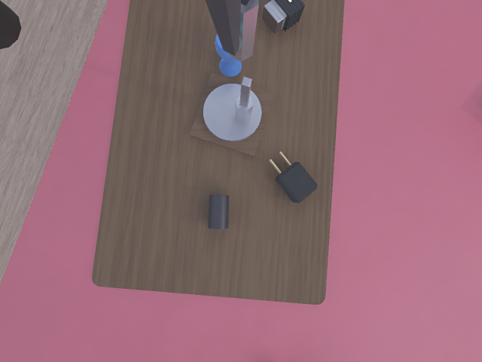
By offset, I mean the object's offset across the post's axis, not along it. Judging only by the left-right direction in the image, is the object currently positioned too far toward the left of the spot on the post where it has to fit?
Yes
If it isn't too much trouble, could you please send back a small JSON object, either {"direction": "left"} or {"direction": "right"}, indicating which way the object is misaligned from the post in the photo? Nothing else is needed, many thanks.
{"direction": "left"}
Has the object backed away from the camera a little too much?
Yes
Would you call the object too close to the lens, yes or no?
No
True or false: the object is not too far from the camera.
False
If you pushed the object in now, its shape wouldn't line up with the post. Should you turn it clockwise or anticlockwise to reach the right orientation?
Turn it anticlockwise.
